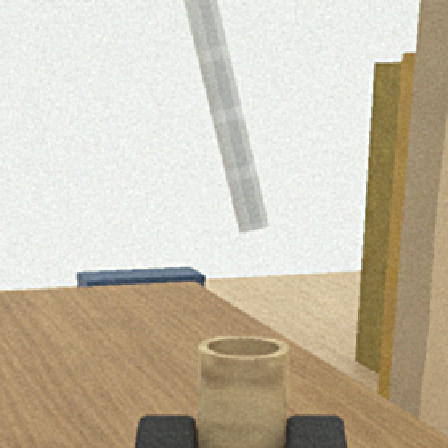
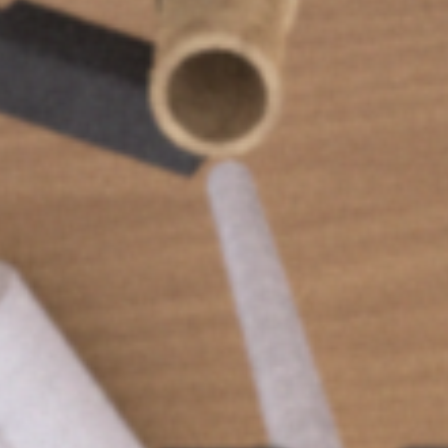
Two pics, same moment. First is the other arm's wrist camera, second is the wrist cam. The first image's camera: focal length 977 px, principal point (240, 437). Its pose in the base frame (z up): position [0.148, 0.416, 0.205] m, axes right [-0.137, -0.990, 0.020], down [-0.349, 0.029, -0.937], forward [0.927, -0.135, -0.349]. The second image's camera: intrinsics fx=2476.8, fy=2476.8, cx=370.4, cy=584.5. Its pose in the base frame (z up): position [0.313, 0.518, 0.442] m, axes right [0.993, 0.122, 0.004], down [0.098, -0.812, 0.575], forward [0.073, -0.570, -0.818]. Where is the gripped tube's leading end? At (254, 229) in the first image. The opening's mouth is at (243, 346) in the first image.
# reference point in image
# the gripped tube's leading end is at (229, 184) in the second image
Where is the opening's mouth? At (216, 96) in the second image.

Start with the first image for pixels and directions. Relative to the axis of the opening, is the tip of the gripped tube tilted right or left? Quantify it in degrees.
15.0° right

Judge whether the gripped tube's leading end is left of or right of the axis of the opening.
Right

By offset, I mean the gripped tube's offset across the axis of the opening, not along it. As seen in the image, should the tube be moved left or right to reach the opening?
Left

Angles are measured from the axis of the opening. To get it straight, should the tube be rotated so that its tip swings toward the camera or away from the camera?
Away from the camera

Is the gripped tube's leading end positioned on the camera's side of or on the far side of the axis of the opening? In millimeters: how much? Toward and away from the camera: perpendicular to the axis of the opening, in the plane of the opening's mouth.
2.7 mm to the far side

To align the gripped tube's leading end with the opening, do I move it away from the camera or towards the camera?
Towards
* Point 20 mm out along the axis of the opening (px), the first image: (246, 230)
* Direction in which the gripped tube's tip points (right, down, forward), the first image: [0.24, 0.93, 0.30]
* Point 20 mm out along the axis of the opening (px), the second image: (210, 168)
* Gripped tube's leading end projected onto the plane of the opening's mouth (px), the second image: (235, 111)
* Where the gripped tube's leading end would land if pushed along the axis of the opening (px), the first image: (251, 343)

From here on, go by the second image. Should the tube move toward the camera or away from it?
toward
